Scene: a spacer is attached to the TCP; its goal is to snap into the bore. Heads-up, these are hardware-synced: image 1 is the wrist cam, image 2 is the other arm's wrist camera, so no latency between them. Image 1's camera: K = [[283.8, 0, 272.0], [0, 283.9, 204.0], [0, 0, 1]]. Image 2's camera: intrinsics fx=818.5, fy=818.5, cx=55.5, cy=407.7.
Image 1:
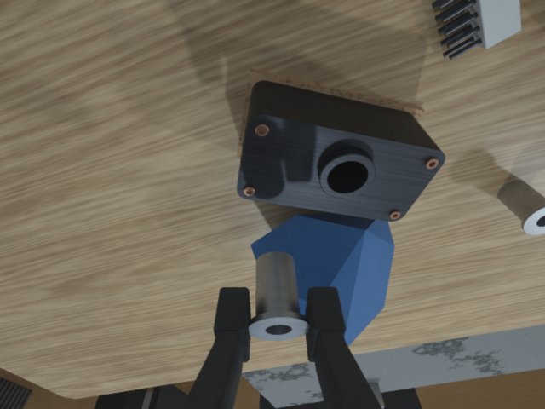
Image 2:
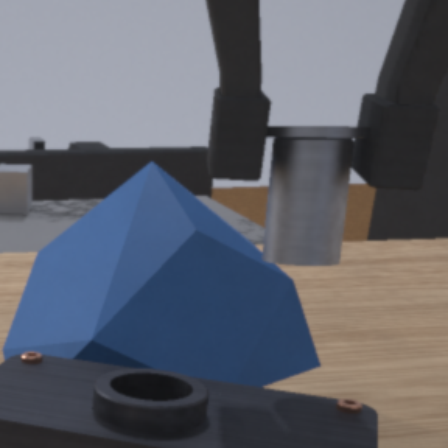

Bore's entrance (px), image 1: (347, 178)
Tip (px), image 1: (275, 262)
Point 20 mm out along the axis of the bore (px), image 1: (359, 213)
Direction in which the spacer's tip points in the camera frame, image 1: [-0.04, -0.72, 0.69]
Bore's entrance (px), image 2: (151, 386)
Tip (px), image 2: (300, 261)
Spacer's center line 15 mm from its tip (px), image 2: (308, 186)
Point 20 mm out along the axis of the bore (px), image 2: (160, 283)
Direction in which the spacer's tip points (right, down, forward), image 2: [-0.01, 0.95, 0.30]
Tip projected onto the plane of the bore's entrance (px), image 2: (286, 356)
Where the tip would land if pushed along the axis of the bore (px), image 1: (274, 224)
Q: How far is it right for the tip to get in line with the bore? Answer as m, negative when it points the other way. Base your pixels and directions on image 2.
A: -0.026
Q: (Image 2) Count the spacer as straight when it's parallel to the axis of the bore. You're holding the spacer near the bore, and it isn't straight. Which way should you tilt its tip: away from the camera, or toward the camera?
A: away
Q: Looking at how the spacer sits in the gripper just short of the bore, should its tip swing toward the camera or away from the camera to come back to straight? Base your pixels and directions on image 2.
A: Its tip should swing 3° away from the camera.
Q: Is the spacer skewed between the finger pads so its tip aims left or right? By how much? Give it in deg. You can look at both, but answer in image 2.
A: 2° right
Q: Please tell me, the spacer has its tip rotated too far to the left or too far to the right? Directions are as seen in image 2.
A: Too far to the right.
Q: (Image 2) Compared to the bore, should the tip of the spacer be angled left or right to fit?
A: Left.
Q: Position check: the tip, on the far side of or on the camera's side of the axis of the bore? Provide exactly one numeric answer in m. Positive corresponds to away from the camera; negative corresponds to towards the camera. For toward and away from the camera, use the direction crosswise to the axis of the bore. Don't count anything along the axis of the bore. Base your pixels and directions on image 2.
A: 0.029
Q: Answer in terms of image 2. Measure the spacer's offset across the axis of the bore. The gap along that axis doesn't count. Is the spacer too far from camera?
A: Yes
